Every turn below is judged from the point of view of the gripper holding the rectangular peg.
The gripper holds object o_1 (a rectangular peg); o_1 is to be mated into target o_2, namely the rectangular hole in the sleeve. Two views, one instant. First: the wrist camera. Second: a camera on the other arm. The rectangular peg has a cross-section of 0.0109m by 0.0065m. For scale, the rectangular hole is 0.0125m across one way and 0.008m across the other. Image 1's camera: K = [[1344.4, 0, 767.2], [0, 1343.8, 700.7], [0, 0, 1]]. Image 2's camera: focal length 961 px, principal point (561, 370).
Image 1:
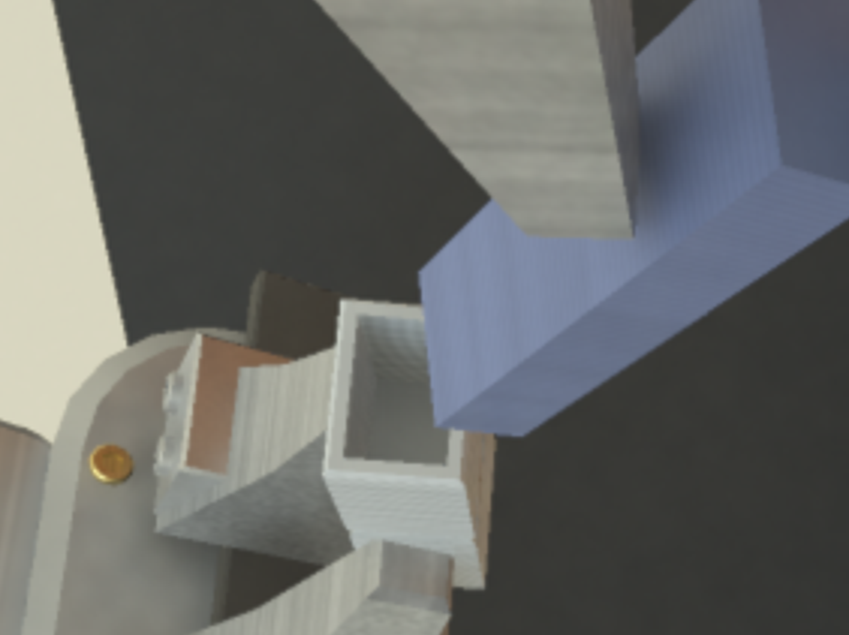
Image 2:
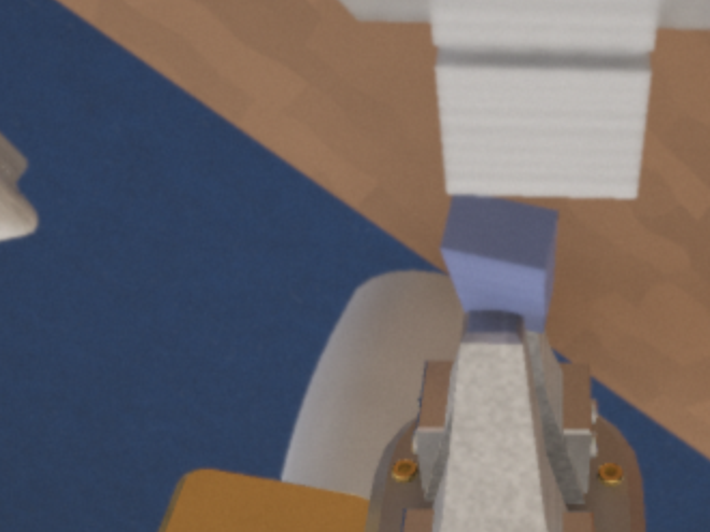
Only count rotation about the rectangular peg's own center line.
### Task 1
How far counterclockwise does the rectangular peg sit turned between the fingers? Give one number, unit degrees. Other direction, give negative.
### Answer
11

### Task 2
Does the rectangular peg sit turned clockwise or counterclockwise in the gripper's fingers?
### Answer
counterclockwise
